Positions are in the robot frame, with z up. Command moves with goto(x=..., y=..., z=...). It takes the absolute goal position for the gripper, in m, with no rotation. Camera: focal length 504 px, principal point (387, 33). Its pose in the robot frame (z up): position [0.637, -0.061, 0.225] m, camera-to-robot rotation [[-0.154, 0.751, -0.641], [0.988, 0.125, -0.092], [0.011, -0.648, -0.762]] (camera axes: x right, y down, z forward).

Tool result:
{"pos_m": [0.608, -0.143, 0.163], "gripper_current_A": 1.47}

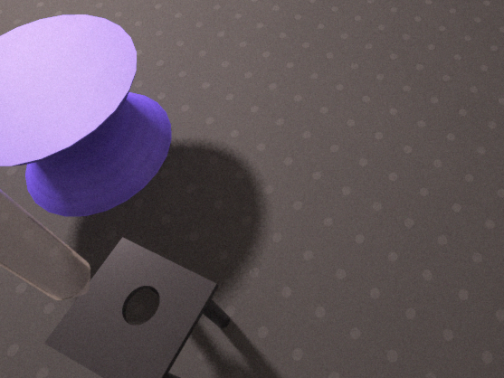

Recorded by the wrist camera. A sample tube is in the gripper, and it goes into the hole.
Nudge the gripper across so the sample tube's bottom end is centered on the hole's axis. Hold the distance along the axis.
goto(x=0.604, y=-0.144, z=0.163)

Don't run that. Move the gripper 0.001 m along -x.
goto(x=0.607, y=-0.143, z=0.163)
